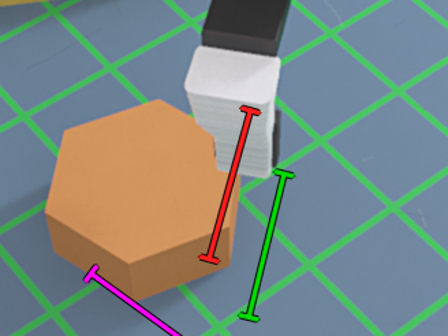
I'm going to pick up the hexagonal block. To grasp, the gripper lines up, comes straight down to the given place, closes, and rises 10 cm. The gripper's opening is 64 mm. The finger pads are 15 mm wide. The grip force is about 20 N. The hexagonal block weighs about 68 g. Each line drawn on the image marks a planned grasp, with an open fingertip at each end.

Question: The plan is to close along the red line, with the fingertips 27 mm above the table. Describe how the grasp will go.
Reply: The fingers miss it, and close on air.
